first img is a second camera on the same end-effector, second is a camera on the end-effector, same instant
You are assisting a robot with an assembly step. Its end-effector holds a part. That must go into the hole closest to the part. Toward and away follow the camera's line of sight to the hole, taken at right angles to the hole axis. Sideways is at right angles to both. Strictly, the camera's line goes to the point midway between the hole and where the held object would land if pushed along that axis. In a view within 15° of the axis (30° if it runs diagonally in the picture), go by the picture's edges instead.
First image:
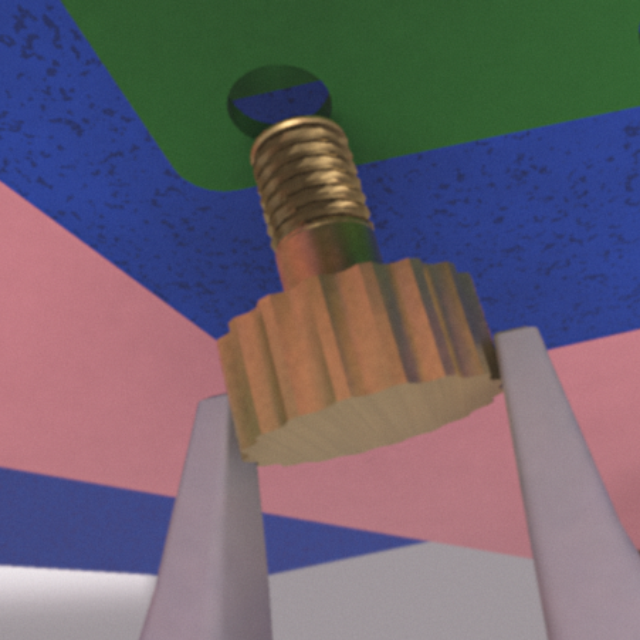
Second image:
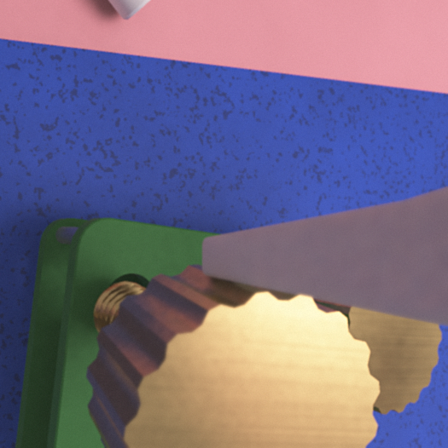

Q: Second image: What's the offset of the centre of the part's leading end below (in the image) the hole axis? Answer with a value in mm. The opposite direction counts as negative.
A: 2.3
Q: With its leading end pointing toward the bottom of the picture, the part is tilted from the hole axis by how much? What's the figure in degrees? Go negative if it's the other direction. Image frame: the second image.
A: -10
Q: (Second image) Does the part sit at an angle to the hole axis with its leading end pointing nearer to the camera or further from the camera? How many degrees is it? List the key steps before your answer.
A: Leading end at (123,311)
30 mm back along its center line: (190,371)
If it were straight, that would be at (215,347)
The difference has a component of 14.7 px nearer to the camera
At about 4.51 px/mm, that's 14.7 / 4.51 = 3.3 mm
Its back end leans asin(3.3 / 30) = 6° that way, so its leading end points further from the camera
=> 6° further
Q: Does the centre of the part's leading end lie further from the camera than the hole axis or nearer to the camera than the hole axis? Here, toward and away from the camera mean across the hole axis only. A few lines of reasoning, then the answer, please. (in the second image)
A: The second image: leading end at (123,311), hole at (130,304)
The first image: leading end at (297,146), hole at (279,107)
Let g be the gap along the axis, d the offset away from the second image's camera, and s the offset downward in the second image
s ≈ 2.3 mm
In the second image it looks -1.2 mm out along the axis: 0.57 g + 0.82 d - 0.02 s = -1.2
In the first image it looks 5.8 mm out along the axis: 0.71 g - 0.71 d - 0.01 s = 5.8
Solving: g = 4.0 mm, d = -4.2 mm
=> nearer
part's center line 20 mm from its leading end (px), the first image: (328,257)
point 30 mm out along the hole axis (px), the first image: (290,273)
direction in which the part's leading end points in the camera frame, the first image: [-0.26, -0.93, 0.26]
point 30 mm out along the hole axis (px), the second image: (219,335)
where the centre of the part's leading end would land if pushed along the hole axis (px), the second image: (114,308)
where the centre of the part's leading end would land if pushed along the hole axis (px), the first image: (295,126)
